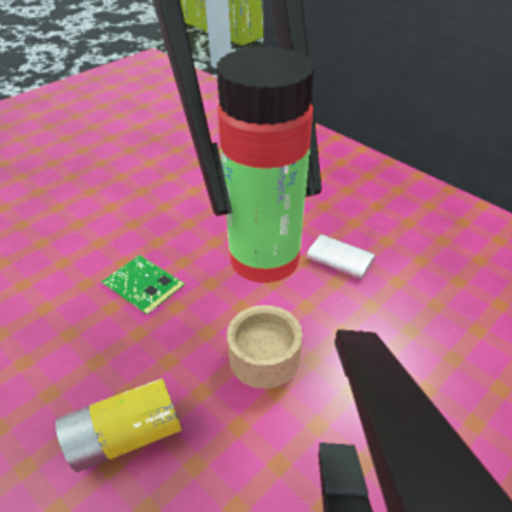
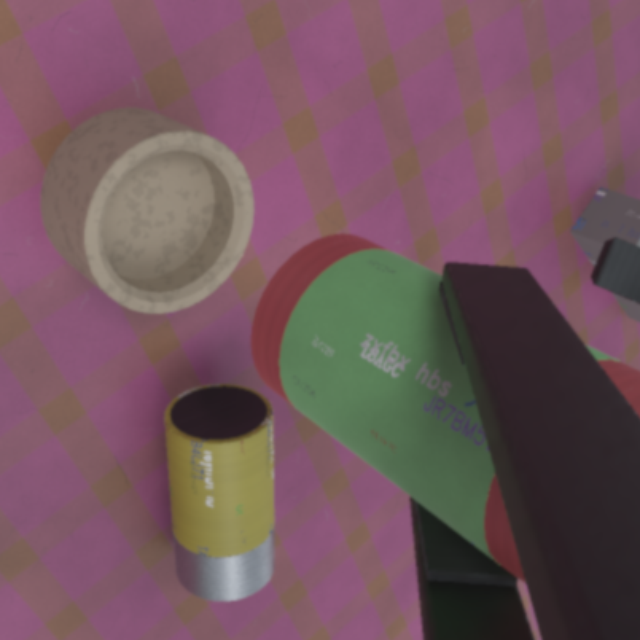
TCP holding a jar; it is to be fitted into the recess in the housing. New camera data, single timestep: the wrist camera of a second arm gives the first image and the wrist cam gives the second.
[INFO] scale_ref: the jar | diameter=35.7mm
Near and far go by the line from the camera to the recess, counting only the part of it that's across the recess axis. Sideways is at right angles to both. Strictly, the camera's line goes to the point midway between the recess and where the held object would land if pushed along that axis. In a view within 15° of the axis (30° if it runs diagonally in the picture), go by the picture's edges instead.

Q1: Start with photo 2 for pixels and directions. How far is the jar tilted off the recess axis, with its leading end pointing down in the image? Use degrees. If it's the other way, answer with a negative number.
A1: 0.1
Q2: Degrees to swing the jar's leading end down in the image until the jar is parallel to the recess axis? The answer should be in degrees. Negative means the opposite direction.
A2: -0.1
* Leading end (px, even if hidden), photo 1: [264, 261]
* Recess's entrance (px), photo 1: [264, 333]
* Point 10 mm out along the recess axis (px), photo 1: [264, 323]
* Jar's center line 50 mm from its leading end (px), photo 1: [264, 172]
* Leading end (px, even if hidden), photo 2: [319, 314]
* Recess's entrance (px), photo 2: [174, 225]
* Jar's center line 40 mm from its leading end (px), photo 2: [460, 401]
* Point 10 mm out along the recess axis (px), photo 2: [194, 237]
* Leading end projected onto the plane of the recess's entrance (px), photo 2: [173, 224]
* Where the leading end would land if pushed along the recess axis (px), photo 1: [264, 332]
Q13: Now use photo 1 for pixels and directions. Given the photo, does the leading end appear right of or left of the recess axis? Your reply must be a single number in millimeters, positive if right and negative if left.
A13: 0.2
